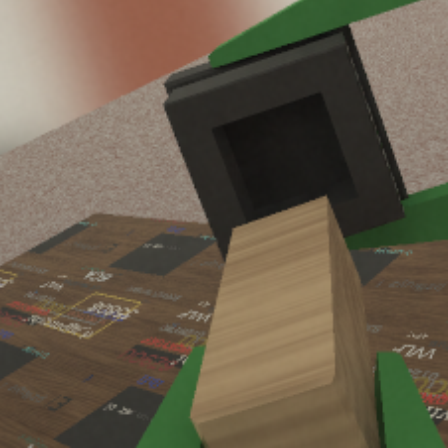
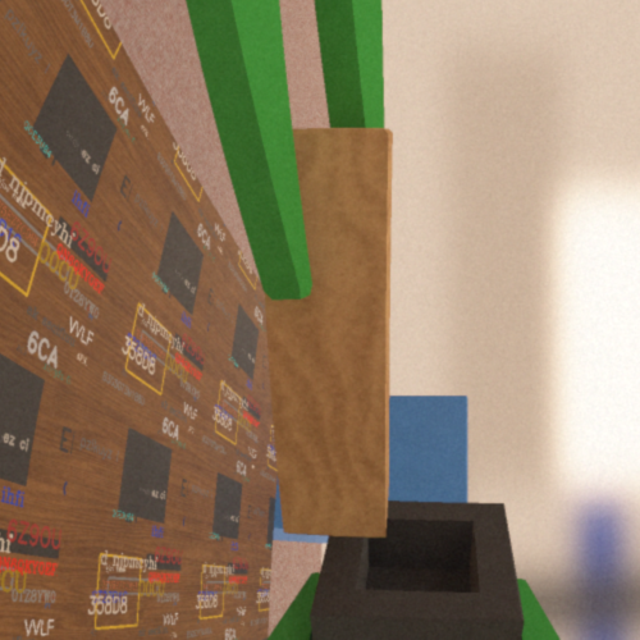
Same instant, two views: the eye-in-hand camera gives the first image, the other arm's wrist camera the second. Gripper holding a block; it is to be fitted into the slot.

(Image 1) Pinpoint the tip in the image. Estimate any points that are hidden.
x=297, y=253
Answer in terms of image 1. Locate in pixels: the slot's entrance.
x=285, y=163
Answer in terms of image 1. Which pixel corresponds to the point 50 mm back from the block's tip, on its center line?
x=291, y=404
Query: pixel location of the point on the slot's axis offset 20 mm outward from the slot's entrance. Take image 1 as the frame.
x=281, y=200
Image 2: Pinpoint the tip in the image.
x=339, y=509
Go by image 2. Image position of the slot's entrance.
x=419, y=553
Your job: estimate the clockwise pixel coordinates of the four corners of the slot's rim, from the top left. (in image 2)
x=367, y=517, x=473, y=520, x=480, y=592, x=356, y=588
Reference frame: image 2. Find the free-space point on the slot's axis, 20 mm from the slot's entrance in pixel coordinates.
x=422, y=454
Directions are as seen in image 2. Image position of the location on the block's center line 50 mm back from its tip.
x=331, y=211
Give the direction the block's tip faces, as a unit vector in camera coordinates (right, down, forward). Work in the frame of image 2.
[-0.02, 0.95, 0.30]
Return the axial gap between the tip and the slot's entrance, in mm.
6.9 mm
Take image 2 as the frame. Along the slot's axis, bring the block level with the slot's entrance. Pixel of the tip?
x=341, y=540
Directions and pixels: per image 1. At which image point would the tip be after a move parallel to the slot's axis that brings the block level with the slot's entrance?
x=298, y=239
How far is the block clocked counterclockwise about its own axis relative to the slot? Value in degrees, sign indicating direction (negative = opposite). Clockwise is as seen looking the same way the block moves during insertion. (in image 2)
2
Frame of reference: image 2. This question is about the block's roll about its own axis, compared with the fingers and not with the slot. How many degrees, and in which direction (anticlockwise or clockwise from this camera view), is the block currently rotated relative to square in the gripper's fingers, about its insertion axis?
23°, anticlockwise
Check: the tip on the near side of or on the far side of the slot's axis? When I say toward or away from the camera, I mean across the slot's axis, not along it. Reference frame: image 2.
far side
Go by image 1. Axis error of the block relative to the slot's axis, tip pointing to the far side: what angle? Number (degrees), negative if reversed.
0
